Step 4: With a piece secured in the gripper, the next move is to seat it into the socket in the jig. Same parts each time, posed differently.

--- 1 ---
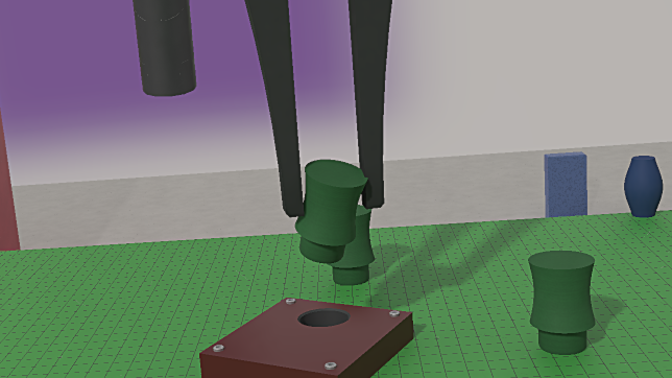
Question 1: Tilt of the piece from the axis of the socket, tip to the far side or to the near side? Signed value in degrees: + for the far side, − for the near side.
13
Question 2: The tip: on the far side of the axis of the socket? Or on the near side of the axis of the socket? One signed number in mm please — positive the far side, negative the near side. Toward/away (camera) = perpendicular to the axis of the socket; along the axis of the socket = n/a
-5.7
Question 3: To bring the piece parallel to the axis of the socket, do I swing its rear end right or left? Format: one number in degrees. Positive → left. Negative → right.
13
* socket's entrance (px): (323, 317)
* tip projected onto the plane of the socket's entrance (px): (326, 322)
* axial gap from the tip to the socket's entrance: 29.6 mm

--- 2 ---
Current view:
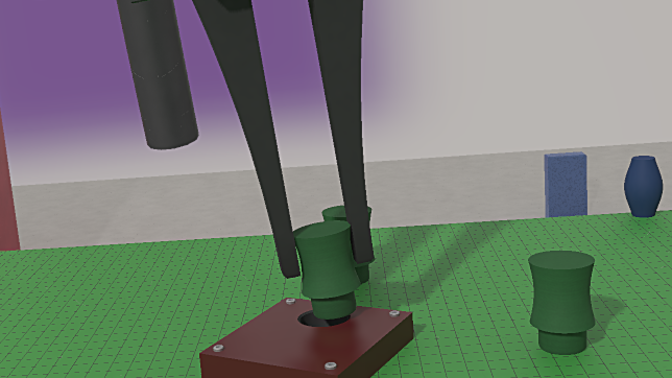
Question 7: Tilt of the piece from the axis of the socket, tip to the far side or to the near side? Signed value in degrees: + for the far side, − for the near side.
-1
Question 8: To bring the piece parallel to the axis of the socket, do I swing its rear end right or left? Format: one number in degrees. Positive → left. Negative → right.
-6
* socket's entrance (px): (323, 317)
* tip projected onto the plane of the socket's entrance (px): (335, 316)
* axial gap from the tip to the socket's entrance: 2.2 mm

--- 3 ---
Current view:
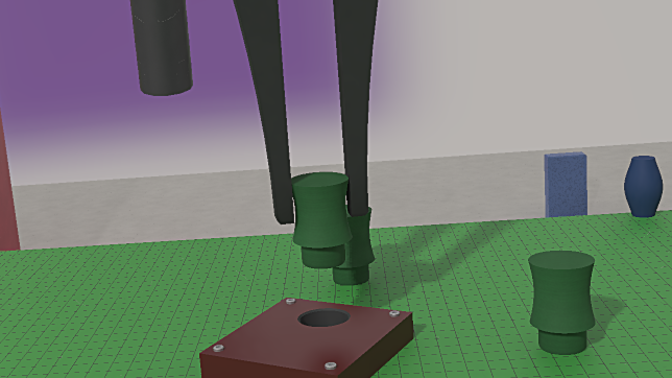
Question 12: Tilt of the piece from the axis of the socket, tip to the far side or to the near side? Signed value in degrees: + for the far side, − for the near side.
2
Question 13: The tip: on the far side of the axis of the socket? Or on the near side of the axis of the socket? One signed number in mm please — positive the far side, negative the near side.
6.8
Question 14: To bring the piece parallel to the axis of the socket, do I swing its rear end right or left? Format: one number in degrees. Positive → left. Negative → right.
0
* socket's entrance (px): (323, 317)
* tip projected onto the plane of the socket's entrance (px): (327, 311)
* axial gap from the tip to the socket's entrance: 21.7 mm

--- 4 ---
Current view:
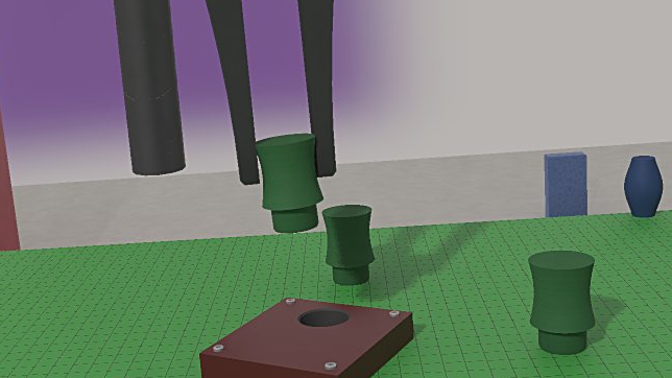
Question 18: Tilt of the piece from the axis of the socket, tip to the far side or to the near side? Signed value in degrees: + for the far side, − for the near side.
-1
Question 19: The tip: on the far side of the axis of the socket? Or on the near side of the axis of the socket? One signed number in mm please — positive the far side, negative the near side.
-8.1
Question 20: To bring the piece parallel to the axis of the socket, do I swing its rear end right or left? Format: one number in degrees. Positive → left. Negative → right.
-3
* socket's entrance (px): (323, 317)
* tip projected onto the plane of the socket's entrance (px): (304, 325)
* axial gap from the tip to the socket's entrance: 41.3 mm

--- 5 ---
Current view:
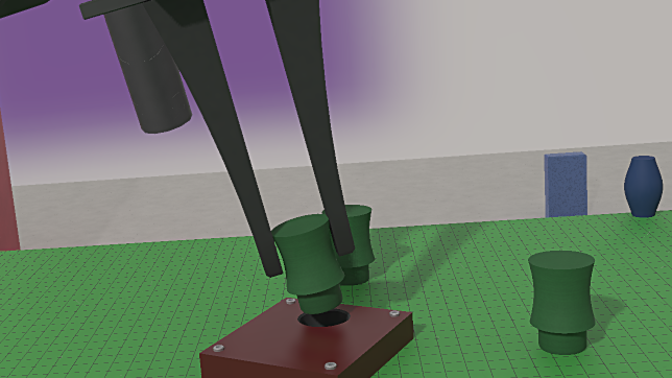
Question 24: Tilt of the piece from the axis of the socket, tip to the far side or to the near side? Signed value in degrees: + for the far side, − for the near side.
2
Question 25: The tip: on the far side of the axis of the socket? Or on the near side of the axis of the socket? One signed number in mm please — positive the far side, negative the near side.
0.4
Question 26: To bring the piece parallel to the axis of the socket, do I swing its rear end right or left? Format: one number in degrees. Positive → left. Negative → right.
-11
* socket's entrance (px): (323, 317)
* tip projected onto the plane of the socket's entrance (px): (323, 317)
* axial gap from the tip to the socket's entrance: 5.4 mm
